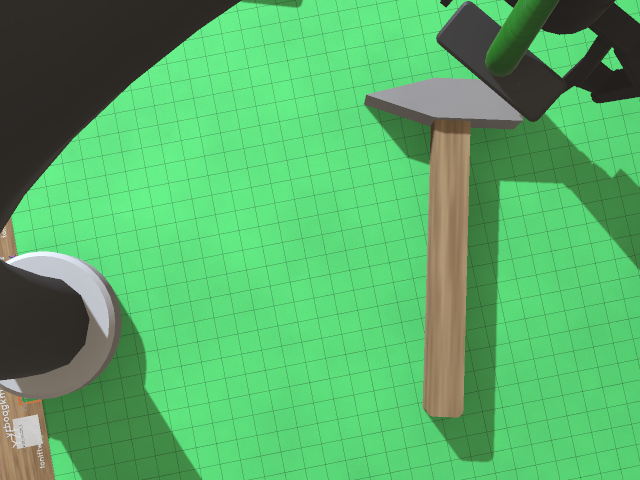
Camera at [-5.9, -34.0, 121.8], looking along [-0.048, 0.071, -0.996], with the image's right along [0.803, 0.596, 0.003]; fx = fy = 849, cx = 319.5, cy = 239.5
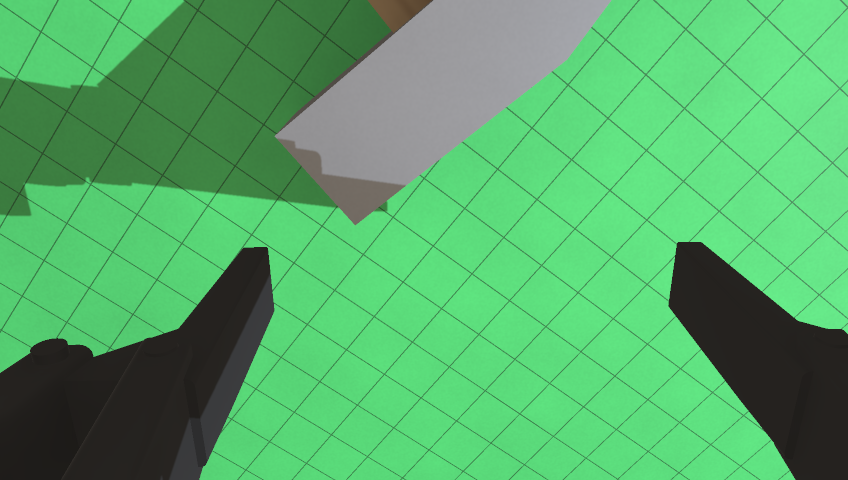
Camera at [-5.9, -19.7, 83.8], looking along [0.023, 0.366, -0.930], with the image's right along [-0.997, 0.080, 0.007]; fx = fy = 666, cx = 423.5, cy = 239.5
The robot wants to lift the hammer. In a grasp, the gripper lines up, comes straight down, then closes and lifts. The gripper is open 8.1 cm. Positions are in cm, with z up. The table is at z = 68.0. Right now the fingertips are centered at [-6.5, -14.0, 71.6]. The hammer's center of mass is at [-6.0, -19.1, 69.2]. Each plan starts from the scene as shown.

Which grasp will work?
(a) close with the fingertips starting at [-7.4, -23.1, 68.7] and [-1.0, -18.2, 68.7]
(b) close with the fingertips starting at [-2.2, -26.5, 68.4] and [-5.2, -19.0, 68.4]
(a)

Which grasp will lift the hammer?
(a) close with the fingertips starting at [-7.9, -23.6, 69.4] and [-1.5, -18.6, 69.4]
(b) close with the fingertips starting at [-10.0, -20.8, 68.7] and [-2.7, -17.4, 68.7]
(a)

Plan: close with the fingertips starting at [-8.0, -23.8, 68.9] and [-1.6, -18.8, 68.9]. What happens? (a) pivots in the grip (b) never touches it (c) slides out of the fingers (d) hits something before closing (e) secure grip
e

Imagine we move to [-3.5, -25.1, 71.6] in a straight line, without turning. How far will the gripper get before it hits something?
All the way
